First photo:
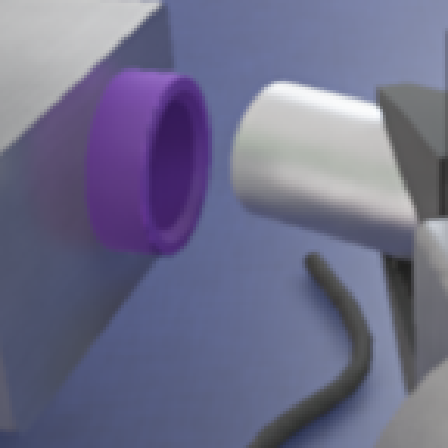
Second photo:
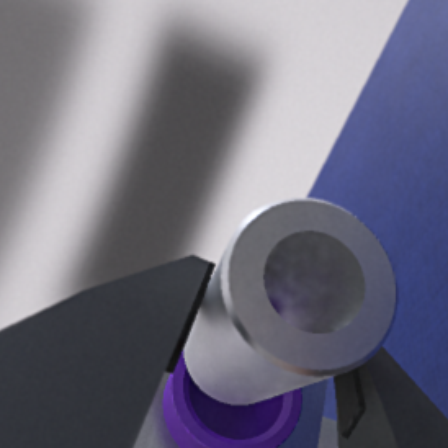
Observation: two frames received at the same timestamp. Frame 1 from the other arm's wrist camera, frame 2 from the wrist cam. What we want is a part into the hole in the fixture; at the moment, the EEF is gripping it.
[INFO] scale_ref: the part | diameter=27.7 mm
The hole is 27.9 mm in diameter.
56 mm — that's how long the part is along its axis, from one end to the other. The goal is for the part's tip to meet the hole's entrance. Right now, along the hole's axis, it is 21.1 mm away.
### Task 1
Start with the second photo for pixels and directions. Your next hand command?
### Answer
Swing the part's tail end 3.4° right and 16.9° up in the image, pivoting on its tip. Move the part 6.2 mm right and 1.0 mm down in the image. Then slide it straight in.
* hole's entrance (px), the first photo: (179, 166)
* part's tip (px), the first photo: (272, 149)
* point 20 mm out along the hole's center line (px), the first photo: (269, 175)
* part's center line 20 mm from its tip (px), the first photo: (354, 172)
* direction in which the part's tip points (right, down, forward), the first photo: [-0.85, -0.24, 0.46]
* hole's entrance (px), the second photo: (239, 387)
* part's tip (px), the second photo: (240, 347)
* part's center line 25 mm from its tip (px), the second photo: (265, 325)
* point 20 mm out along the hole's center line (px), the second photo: (262, 357)
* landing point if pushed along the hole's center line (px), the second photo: (218, 381)
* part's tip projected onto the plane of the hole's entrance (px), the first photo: (176, 140)
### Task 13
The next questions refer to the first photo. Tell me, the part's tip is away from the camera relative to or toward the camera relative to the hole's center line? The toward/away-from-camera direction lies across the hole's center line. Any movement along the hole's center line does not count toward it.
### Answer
toward
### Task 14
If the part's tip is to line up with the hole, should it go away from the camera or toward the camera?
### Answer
away
